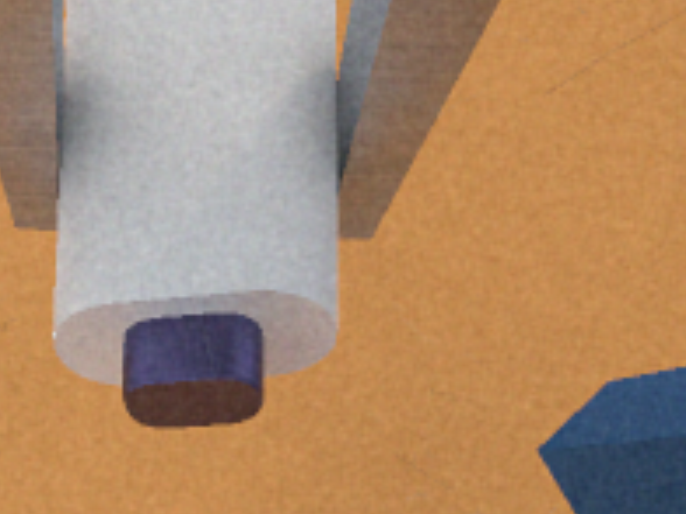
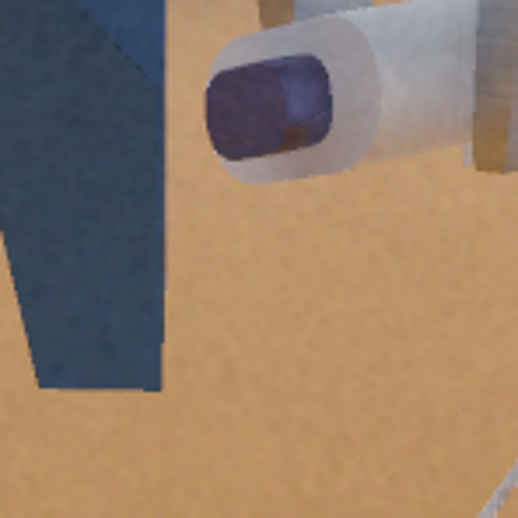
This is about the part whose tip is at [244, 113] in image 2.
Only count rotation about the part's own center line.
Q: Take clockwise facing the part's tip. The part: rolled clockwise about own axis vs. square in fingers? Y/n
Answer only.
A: no
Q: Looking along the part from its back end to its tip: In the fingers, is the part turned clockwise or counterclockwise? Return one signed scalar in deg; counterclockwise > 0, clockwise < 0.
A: -12.2
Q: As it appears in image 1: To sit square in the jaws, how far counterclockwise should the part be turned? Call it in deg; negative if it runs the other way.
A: -12.2
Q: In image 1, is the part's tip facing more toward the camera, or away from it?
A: toward
